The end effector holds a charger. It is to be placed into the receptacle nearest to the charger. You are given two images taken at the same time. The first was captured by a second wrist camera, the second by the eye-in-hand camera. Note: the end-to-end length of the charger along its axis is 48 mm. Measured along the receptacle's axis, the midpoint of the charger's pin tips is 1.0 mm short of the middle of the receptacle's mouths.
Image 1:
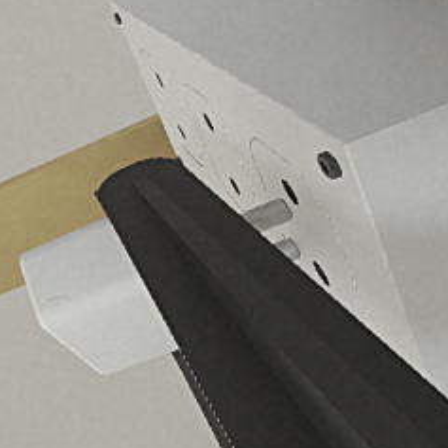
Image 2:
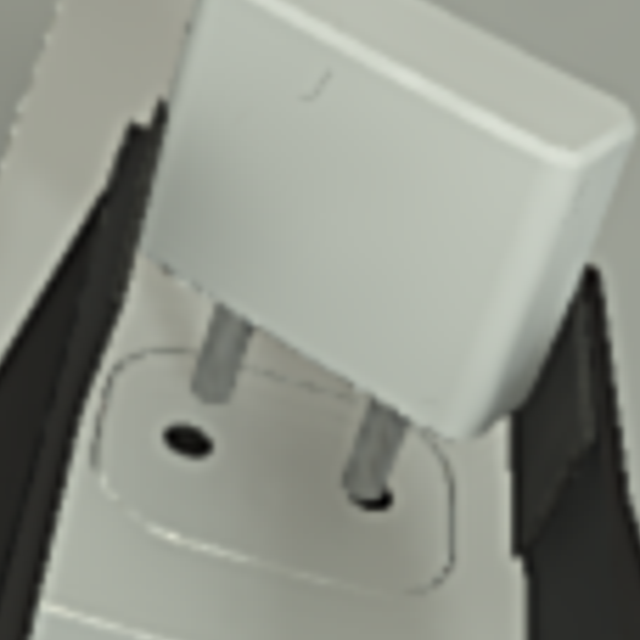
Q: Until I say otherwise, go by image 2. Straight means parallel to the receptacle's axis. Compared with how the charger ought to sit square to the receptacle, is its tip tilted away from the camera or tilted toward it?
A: Toward it
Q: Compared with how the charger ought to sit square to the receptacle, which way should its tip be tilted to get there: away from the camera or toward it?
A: Away from the camera
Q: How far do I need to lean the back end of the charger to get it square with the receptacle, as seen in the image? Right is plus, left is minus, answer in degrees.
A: 4°
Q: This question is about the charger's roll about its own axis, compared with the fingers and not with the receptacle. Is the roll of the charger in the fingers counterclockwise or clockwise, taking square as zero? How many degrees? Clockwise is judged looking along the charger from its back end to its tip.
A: clockwise, 32°
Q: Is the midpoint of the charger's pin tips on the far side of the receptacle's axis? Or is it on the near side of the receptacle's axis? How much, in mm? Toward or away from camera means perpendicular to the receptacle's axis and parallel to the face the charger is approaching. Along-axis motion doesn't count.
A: far side, 2.9 mm
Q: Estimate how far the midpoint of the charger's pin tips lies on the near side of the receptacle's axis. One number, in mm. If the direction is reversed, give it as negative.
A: -2.9
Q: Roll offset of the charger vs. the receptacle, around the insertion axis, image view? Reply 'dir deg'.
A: cw 32
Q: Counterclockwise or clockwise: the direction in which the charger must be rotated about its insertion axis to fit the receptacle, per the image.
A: counterclockwise
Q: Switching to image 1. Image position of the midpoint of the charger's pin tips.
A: (292, 228)
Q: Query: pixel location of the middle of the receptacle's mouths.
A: (305, 233)
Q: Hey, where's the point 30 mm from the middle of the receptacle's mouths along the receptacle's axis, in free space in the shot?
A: (150, 291)
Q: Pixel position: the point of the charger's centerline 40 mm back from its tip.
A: (98, 305)
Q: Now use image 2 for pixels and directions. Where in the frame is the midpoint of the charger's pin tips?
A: (283, 442)
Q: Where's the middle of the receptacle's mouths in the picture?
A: (279, 468)
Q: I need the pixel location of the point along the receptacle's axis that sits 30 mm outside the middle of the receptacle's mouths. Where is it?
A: (380, 242)
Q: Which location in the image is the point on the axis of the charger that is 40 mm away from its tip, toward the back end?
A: (396, 113)
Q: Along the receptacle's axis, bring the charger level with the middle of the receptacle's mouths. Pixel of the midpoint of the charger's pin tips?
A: (280, 449)
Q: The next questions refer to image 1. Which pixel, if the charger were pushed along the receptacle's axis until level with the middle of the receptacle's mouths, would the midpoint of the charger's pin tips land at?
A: (297, 226)
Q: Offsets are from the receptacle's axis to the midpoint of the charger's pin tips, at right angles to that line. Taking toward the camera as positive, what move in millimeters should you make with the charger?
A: 2.4 mm
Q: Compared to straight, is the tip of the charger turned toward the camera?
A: Yes
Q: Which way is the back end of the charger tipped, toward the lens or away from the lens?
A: Away from the lens
